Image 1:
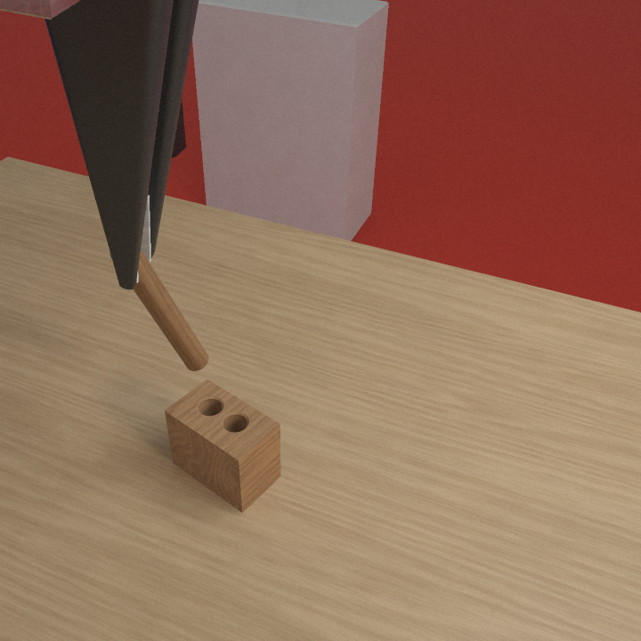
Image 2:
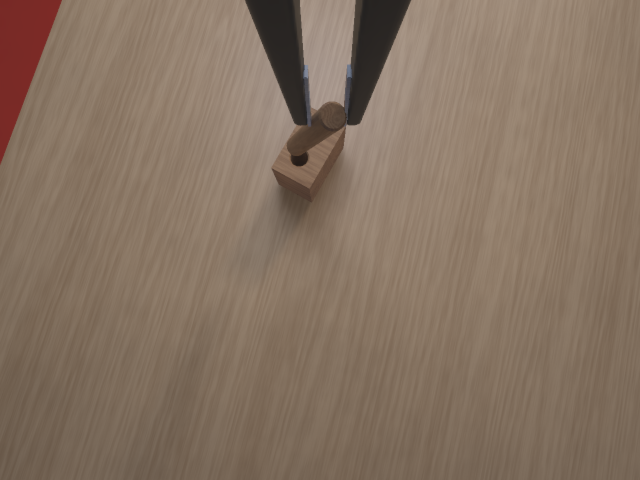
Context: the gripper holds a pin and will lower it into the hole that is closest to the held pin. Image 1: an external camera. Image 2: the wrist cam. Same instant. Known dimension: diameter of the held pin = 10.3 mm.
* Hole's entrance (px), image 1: [210, 406]
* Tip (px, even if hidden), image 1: [198, 362]
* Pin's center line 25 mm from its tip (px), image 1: [175, 327]
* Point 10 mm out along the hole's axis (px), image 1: [208, 390]
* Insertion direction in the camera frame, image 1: [-0.03, 0.78, 0.63]
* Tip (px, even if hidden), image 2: [296, 146]
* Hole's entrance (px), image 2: [299, 157]
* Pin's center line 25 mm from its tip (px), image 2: [305, 138]
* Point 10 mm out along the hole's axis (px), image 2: [297, 151]
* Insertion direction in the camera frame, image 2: [0.02, 0.13, 0.99]
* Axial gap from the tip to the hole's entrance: 26.6 mm
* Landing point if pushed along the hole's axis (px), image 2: [299, 163]
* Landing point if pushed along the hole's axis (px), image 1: [202, 405]
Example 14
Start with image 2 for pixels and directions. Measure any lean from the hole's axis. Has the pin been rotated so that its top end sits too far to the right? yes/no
yes
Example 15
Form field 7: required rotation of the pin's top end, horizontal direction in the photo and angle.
Left, 12.0°
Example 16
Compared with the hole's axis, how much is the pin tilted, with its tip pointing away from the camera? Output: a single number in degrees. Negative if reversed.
+15.9
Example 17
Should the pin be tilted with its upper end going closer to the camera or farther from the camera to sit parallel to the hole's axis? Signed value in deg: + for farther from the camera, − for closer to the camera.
+15.9
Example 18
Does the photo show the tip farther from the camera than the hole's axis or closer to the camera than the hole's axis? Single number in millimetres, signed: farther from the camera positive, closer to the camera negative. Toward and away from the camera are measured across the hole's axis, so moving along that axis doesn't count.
-3.4
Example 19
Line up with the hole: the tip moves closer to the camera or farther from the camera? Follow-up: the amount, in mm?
3.4 mm farther
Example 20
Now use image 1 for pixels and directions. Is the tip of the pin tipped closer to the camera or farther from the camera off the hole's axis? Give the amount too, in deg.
10.0° farther
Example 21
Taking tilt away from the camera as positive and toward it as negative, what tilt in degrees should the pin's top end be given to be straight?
+10.0°
